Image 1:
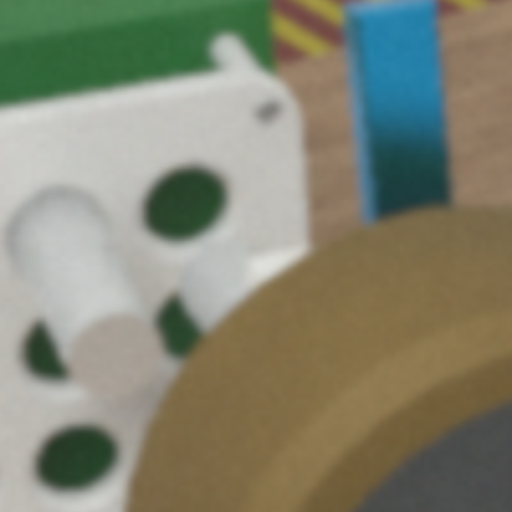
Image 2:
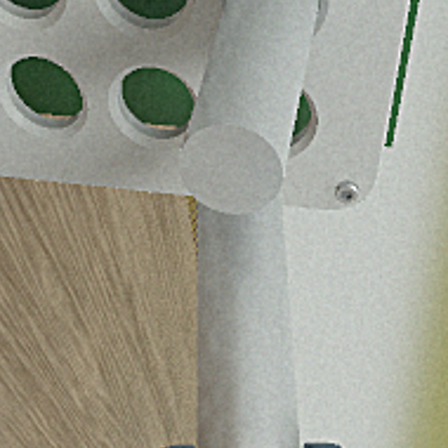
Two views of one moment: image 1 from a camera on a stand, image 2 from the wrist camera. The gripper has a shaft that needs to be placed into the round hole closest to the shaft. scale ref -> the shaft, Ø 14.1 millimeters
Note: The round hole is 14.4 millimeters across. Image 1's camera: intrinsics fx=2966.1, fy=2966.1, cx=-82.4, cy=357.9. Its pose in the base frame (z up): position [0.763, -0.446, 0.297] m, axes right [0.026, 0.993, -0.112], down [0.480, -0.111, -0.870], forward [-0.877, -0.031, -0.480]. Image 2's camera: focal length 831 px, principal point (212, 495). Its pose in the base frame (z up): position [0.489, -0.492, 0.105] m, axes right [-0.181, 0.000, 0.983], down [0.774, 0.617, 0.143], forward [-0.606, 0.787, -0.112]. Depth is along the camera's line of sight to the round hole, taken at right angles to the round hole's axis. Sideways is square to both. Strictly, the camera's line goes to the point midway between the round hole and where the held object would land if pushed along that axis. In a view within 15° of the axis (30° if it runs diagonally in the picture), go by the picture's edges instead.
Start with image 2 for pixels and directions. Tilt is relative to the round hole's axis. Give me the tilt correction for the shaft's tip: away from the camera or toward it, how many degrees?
Toward the camera, 2°
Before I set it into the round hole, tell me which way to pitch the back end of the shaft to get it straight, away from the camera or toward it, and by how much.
Away from the camera by 2°
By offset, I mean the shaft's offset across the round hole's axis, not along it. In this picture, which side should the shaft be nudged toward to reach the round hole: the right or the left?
It should be nudged toward the right.
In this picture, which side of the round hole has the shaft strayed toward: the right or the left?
It has strayed toward the left.
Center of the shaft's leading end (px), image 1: (225, 283)
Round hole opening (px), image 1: (188, 212)
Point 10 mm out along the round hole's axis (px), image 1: (204, 239)
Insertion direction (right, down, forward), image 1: [-0.16, -0.46, 0.87]
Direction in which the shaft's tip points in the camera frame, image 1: [-0.14, -0.29, 0.95]
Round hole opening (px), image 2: (269, 119)
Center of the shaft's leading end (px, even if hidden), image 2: (239, 201)
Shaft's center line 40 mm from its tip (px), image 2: (246, 393)
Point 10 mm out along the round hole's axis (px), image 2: (261, 156)
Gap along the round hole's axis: 21.6 mm
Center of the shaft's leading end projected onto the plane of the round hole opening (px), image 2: (259, 119)
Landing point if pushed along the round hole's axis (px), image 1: (190, 223)
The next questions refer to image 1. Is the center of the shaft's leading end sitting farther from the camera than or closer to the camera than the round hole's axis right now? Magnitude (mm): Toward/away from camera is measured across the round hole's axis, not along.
Farther, 1.8 mm
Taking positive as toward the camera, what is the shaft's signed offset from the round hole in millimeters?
-1.8 mm
